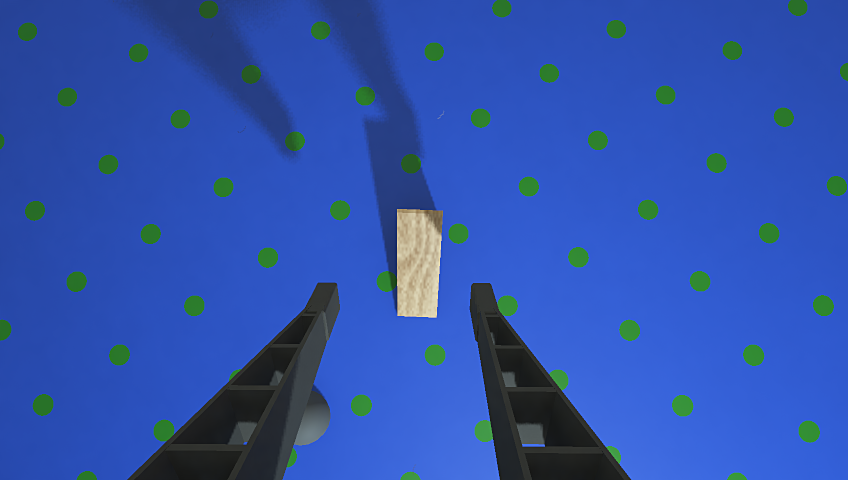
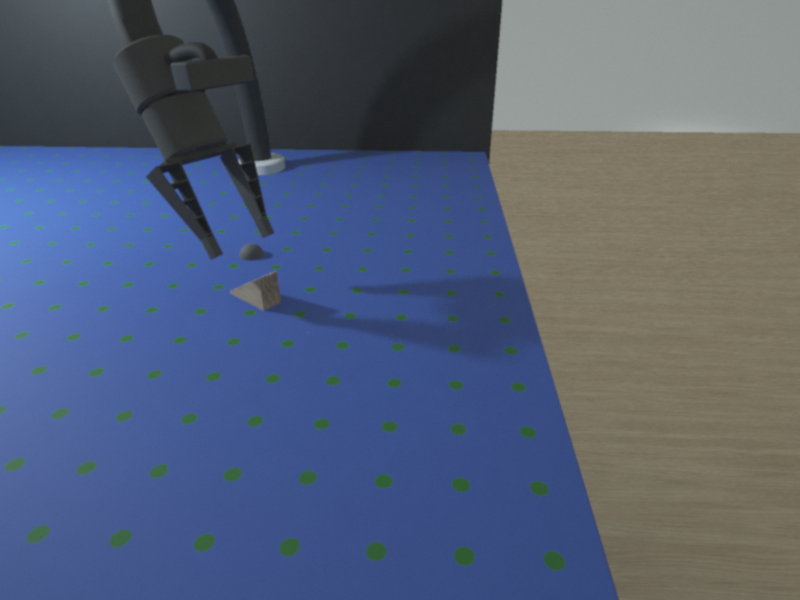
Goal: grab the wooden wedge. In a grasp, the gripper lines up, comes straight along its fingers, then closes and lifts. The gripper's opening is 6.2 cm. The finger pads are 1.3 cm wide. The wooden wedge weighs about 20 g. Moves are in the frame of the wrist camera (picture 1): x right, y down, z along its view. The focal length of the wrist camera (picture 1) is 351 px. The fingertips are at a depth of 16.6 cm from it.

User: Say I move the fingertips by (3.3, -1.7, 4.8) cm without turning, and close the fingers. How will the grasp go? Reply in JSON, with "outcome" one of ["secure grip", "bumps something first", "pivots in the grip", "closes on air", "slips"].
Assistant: {"outcome": "bumps something first"}

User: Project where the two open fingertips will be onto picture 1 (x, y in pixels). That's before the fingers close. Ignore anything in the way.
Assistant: (411, 256) and (513, 256)

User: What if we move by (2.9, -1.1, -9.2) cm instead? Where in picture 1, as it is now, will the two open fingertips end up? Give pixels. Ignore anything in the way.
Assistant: (372, 311) and (667, 312)

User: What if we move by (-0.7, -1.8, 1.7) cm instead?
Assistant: (333, 256) and (451, 257)
